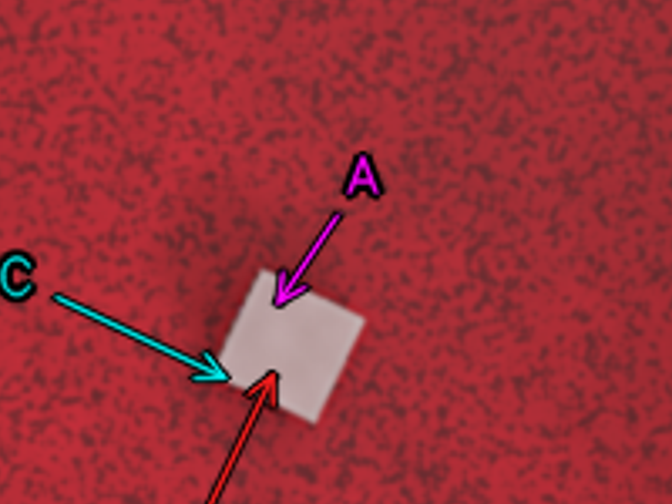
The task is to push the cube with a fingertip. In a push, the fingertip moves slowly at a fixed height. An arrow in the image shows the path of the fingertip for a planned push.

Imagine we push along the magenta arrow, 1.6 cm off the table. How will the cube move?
It slides, and turns counterclockwise by about 25° (seen from above).
